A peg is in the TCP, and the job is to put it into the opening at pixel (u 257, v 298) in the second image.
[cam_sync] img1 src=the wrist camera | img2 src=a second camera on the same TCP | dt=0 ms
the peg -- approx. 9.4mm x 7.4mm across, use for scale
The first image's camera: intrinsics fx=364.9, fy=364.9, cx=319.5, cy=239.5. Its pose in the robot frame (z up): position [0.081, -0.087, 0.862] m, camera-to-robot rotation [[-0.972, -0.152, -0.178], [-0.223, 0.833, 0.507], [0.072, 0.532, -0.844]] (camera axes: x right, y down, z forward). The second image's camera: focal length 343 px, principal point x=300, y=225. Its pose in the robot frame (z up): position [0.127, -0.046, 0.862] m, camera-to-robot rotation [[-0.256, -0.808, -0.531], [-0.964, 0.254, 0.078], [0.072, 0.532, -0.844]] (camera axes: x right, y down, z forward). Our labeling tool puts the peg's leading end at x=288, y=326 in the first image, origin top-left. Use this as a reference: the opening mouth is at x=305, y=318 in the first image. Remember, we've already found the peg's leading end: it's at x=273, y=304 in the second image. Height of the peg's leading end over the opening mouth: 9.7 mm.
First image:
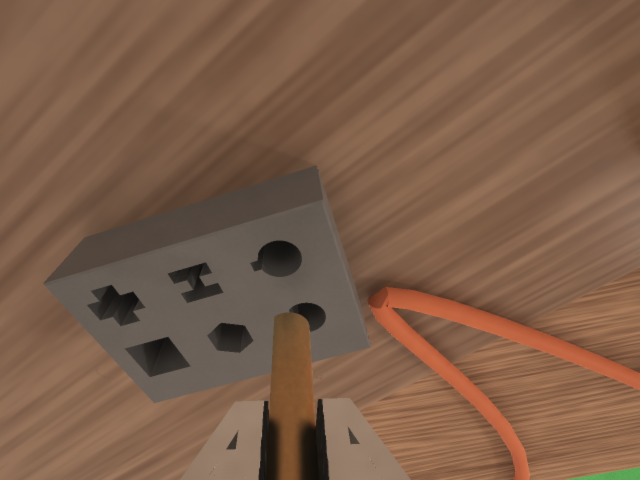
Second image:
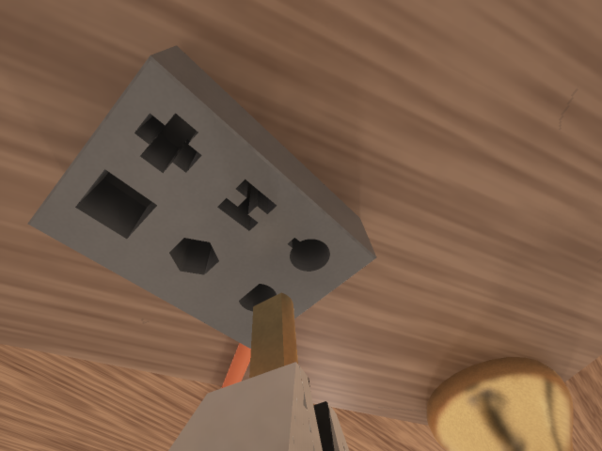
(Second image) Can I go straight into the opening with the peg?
No. Turn the peg 14° anticlockwise, as seen from its back end. Move the peg 4 mm to the left and 7 mm away from the viewer. Then guide it straight in.
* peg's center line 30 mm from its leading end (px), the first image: x=287, y=469
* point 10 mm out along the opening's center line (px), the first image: x=307, y=348
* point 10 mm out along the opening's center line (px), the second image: x=256, y=327
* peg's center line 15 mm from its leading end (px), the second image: x=274, y=359
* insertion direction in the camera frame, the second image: [-0.07, -0.53, 0.84]
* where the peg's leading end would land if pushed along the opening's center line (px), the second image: x=273, y=277
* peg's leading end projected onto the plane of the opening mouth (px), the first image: x=288, y=297
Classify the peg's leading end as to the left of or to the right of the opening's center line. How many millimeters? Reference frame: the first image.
left, 4 mm
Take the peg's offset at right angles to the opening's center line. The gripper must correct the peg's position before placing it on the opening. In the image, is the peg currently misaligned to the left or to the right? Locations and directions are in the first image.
To the left
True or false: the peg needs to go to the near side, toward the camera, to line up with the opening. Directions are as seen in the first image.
False
